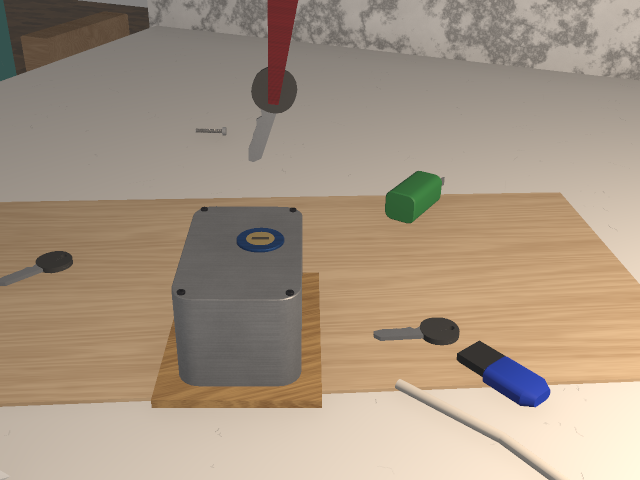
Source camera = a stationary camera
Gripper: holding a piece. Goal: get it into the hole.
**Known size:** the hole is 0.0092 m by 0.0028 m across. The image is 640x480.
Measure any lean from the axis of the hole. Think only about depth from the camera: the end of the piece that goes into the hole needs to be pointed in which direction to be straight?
Away from the camera
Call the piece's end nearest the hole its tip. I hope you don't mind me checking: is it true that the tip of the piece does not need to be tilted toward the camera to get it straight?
Yes
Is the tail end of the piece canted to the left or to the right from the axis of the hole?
Right
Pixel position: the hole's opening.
(260,238)
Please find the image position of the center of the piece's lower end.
(251,160)
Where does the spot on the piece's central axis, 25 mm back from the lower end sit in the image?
(266,113)
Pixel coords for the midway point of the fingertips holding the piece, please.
(273,100)
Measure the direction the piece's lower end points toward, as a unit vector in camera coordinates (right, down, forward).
[-0.34, 0.88, 0.33]
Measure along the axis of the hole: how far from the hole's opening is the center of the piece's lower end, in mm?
44.2 mm
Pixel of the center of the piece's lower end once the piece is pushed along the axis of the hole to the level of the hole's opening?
(253,238)
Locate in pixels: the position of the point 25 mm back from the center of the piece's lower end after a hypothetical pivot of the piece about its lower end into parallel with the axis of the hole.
(249,112)
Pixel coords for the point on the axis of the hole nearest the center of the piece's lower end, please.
(258,160)
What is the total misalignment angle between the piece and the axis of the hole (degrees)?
19.9 deg
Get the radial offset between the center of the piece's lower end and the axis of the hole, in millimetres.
3.7 mm
